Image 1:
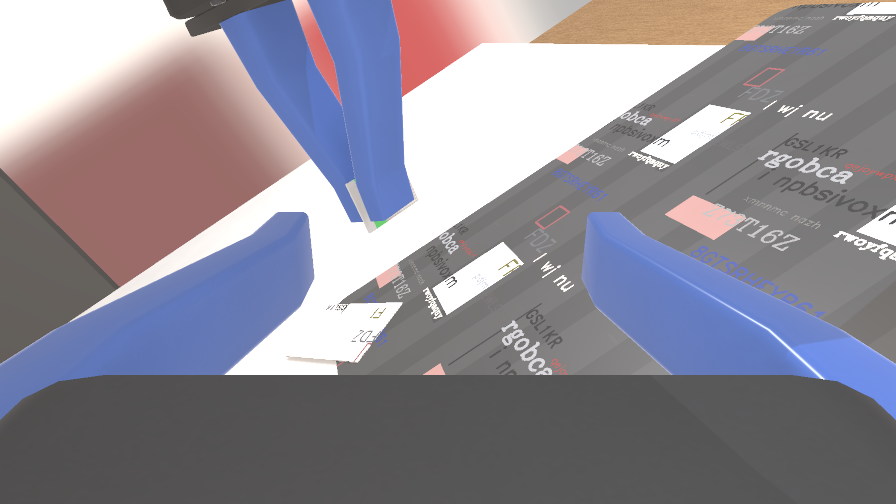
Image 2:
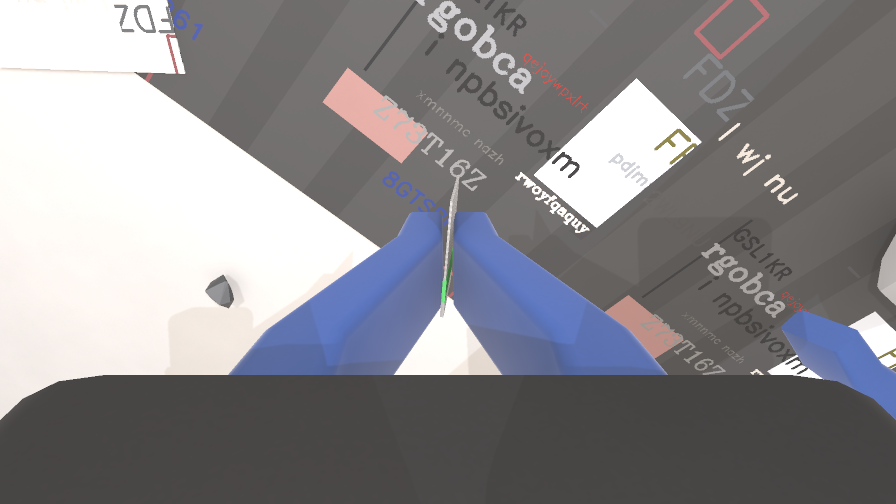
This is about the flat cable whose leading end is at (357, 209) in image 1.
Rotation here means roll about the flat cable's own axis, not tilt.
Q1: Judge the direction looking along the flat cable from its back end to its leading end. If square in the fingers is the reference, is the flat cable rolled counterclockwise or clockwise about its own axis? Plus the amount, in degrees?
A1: Clockwise, 5°
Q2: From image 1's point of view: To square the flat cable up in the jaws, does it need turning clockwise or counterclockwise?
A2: Clockwise
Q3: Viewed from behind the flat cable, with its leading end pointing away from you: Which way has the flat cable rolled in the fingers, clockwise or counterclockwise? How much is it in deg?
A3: Clockwise, 5°
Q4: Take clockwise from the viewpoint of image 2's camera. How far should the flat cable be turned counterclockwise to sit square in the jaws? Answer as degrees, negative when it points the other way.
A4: 5
